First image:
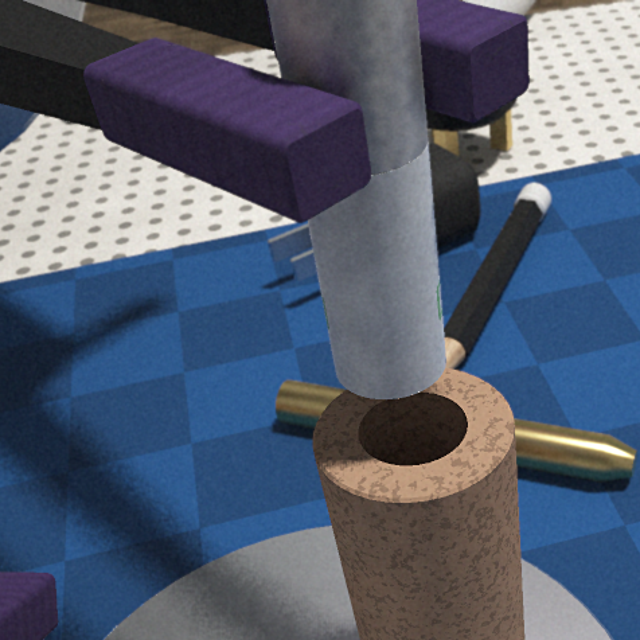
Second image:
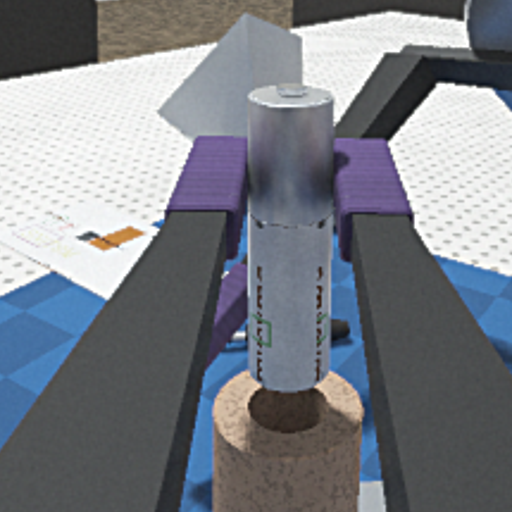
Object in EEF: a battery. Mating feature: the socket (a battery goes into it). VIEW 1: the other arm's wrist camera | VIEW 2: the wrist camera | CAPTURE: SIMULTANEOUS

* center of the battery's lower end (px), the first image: x=391, y=366
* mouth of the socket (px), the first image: x=412, y=427
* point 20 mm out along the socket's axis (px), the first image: x=394, y=302
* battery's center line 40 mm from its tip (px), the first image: x=348, y=48
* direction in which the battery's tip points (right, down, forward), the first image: [0.06, 0.71, 0.70]
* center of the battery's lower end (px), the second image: x=288, y=368
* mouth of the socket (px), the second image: x=288, y=405
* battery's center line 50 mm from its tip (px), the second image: x=291, y=93
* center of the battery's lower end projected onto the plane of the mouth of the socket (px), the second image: x=287, y=414
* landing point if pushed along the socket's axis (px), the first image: x=399, y=419
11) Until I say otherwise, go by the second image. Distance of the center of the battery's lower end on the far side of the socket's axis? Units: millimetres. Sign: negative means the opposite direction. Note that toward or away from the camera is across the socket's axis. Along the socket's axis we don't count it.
-2.5
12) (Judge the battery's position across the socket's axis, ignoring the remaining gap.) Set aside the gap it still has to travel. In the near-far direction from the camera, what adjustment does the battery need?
Move it farther from the camera.
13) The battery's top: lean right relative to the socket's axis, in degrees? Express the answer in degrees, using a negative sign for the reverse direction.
-1
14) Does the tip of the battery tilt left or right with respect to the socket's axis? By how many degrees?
right, 1°
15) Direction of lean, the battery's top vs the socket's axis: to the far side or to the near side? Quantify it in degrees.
far side, 1°
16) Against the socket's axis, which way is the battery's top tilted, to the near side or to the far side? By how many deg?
far side, 1°
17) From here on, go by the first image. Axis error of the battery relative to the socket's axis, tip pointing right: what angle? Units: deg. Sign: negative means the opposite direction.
-1
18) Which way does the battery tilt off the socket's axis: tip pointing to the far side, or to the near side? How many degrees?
0°
